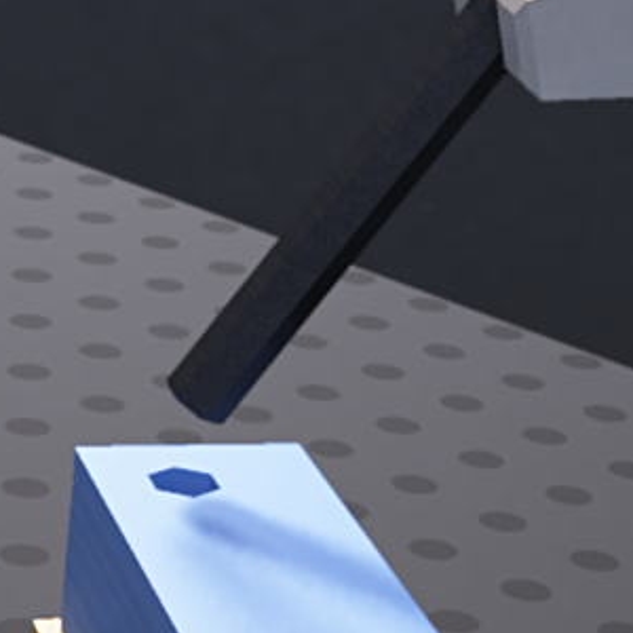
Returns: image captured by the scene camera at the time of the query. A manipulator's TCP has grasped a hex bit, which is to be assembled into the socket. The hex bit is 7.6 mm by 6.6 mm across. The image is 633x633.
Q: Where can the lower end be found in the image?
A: x=191, y=405
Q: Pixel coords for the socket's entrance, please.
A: x=183, y=481
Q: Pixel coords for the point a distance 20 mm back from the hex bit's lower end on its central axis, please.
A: x=310, y=257
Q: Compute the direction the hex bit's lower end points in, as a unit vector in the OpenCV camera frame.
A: [-0.61, 0.77, 0.20]
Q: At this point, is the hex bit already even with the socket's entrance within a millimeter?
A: no
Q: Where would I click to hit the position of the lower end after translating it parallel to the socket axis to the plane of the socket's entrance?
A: x=184, y=481
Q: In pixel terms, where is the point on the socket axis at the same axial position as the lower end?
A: x=191, y=405
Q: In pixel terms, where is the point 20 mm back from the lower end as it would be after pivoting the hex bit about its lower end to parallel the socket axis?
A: x=210, y=224
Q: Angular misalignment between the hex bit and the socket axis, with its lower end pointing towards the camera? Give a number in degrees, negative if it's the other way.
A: 7
